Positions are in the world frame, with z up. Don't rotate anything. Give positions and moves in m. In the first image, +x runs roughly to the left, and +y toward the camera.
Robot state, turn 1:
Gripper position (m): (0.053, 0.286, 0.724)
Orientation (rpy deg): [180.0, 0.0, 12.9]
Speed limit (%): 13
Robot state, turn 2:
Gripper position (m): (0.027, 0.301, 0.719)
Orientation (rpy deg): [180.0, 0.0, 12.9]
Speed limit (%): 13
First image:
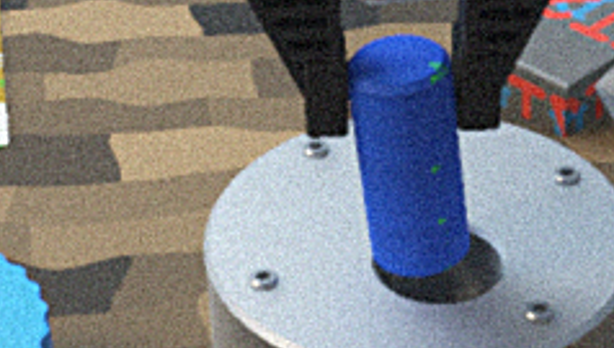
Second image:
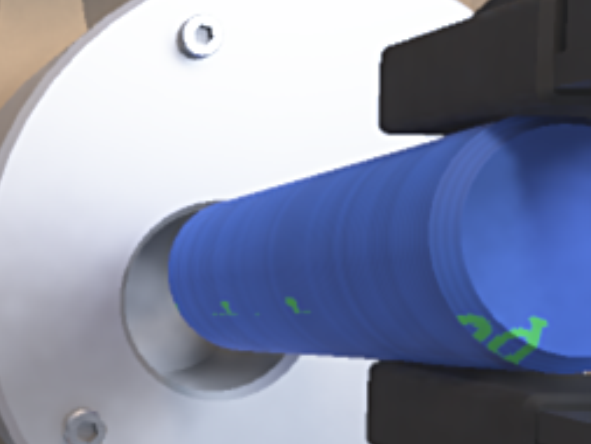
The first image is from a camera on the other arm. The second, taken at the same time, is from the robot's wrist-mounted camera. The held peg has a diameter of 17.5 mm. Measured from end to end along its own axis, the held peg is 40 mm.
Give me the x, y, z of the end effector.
(0.027, 0.301, 0.719)
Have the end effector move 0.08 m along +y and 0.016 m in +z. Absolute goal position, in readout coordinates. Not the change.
(0.027, 0.381, 0.735)
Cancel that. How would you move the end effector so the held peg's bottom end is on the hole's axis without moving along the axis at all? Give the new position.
(0.024, 0.301, 0.719)
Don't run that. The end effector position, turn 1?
(0.053, 0.286, 0.724)
